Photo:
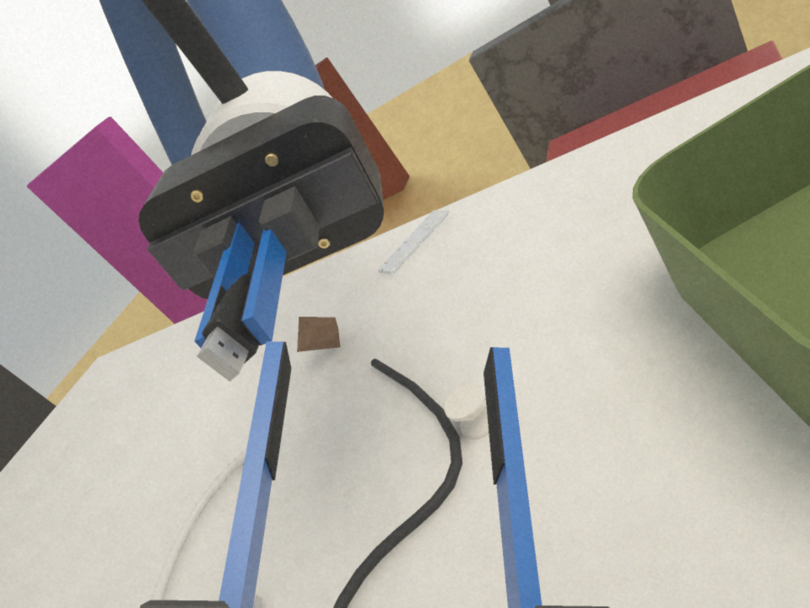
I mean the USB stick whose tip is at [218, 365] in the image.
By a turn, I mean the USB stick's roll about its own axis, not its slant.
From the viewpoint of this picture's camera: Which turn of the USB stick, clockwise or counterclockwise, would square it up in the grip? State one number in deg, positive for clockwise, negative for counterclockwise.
18.7

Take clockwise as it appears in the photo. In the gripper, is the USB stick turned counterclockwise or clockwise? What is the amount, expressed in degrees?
18.7 degrees counterclockwise
